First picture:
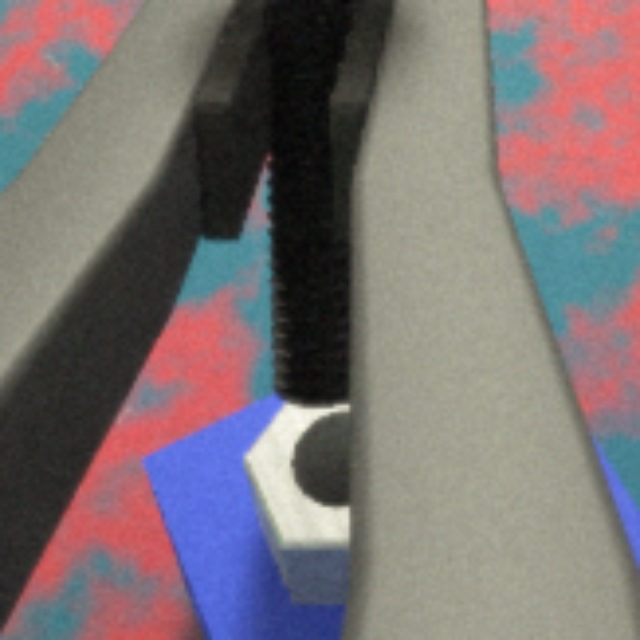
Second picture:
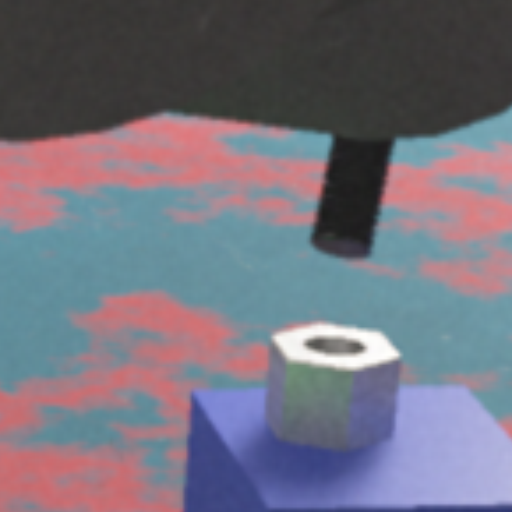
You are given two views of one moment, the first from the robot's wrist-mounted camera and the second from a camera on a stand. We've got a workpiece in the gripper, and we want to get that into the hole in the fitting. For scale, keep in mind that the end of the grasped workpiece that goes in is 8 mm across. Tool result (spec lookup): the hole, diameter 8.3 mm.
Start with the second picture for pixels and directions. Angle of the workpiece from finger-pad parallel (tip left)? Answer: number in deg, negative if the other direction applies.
-0.3
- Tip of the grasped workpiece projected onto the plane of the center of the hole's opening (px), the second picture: [332, 347]
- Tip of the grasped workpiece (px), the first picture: [324, 385]
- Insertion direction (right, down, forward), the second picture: [-0.04, 0.93, 0.36]
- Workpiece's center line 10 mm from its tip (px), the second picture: [357, 171]
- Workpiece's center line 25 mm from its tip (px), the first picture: [316, 65]
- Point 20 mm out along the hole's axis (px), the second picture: [349, 188]
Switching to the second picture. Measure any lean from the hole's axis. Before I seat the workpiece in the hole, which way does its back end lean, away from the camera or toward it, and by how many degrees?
Away from the camera, by 33.4 degrees.
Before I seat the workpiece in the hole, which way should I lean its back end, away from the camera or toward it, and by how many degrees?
Toward the camera, by 33.4 degrees.
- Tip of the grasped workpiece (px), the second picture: [340, 249]
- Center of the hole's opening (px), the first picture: [342, 457]
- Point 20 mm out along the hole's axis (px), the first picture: [319, 323]
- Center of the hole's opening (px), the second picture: [335, 345]
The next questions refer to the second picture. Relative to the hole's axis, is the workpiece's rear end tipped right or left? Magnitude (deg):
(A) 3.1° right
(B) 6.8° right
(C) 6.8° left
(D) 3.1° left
B
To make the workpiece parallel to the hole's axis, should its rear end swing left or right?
Left
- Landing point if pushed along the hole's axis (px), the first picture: [338, 465]
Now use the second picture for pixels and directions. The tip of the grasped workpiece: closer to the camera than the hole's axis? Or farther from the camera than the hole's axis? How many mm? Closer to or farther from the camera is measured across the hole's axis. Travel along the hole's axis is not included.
Closer, 0.6 mm
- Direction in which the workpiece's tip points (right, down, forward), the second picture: [-0.22, 0.95, -0.20]
